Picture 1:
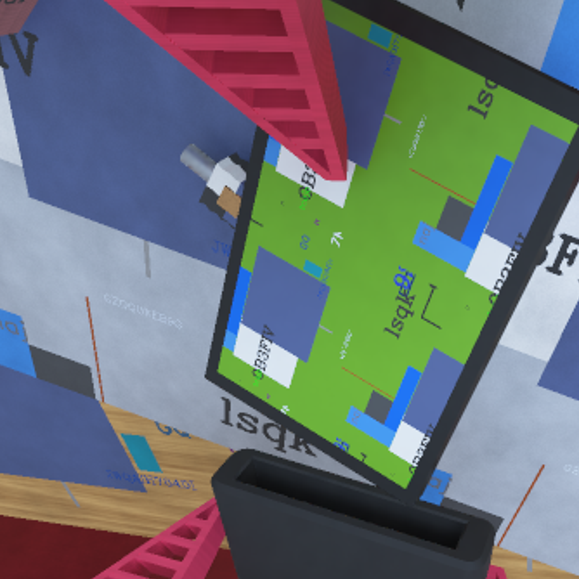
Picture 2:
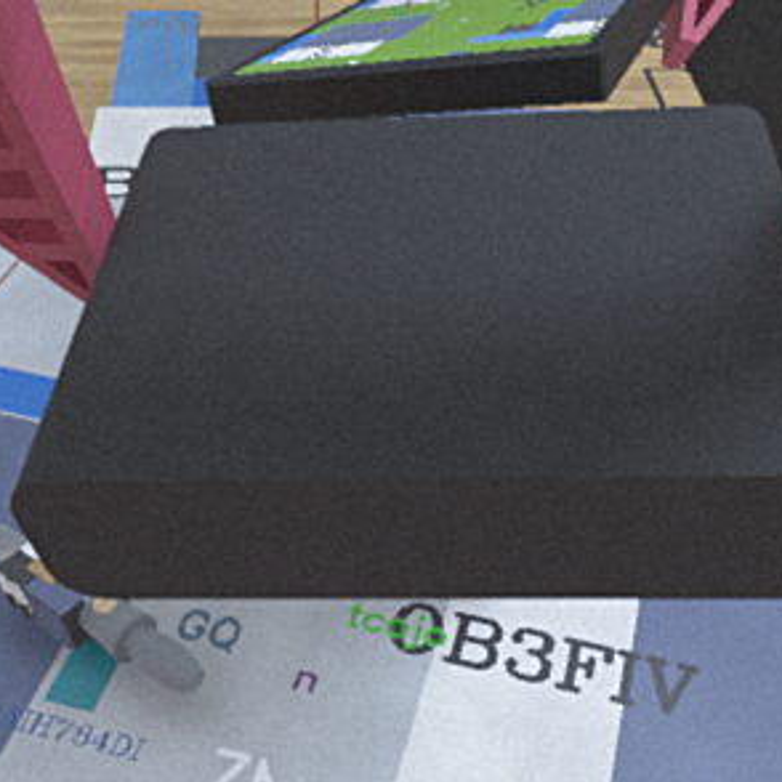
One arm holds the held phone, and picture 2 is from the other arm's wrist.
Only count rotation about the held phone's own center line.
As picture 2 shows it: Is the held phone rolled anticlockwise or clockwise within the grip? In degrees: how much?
Anticlockwise, 22°
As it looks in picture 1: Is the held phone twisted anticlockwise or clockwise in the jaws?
Clockwise
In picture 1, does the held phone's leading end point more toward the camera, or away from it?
Away
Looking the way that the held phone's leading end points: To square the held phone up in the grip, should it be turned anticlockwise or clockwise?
Anticlockwise
